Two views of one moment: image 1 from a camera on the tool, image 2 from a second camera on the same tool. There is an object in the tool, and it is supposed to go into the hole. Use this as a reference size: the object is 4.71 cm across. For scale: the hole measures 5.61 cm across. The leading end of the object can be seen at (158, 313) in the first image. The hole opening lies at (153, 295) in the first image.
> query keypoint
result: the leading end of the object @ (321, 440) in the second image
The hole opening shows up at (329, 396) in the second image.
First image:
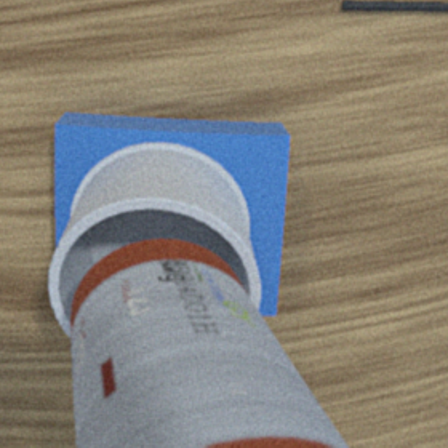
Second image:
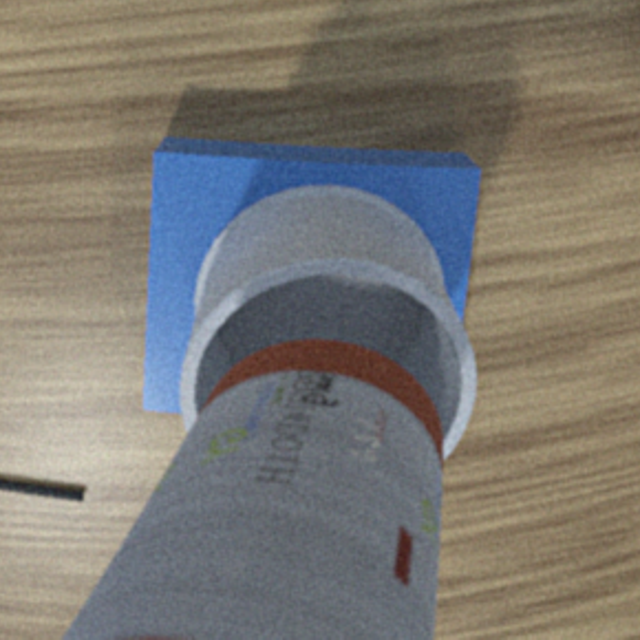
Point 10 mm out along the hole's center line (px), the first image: (152, 312)
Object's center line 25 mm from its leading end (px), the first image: (173, 362)
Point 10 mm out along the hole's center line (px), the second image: (331, 419)
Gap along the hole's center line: 14 mm
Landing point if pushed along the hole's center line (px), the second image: (319, 406)
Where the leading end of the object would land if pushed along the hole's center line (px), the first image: (160, 288)

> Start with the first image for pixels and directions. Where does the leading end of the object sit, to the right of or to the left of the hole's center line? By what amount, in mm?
Right, 2 mm

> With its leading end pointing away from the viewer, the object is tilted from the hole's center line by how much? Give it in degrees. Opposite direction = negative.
2

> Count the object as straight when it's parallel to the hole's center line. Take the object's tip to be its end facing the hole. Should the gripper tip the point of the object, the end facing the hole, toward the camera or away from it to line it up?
Toward the camera

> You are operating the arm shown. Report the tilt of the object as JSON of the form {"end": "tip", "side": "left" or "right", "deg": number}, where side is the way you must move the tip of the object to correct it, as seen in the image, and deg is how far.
{"end": "tip", "side": "right", "deg": 10}

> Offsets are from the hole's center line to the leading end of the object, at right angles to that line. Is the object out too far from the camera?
No
